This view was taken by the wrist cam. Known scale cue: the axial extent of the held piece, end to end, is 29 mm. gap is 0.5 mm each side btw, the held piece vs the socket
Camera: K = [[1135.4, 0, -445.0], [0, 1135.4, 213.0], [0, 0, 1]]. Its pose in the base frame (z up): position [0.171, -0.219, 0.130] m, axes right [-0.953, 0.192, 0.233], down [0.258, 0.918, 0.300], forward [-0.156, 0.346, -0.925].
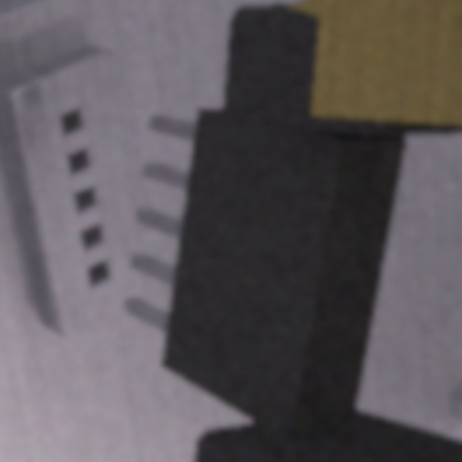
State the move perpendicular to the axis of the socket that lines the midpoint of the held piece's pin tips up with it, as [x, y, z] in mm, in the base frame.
[-0.8, 1.7, 0.0]

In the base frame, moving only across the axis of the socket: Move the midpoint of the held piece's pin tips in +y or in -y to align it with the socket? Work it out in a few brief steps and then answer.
Move down in the image ≈ 0.9 mm, along [0.57, 0.82, 0.00]
Move away from the camera ≈ 1.6 mm, along [-0.82, 0.57, 0.00]
y: 0.9 × 0.82 + 1.6 × 0.57 = 1.6 mm
=> +y

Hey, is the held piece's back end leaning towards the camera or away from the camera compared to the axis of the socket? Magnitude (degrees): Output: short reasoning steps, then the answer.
Leading end at (143, 215)
20 mm back along its center line: (269, 264)
If it were straight, that would be at (297, 280)
The difference has a component of 28.7 px towards the camera
At about 8.08 px/mm, that's 28.7 / 8.08 = 3.6 mm
Its back end leans asin(3.6 / 20) = 10° that way, so its leading end points away from the camera
=> 10° towards

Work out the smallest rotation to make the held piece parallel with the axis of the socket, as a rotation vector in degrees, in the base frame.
[-7, -8, 0]

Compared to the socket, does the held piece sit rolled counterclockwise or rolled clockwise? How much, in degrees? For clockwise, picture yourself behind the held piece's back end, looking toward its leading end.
21° clockwise

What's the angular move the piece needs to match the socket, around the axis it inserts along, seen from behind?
21 degrees counterclockwise

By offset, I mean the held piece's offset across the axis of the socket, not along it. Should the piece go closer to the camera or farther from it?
Farther

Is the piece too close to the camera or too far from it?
Too close

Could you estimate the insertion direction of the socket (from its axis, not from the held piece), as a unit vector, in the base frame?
[0.00, 0.00, -1.00]

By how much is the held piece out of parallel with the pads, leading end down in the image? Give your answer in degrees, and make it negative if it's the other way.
-5
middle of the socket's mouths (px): (87, 200)
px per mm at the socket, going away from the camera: 6.8
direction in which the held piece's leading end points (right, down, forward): [-0.08, -0.22, 0.97]
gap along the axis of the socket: 10.3 mm
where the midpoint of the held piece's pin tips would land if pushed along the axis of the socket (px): (80, 188)
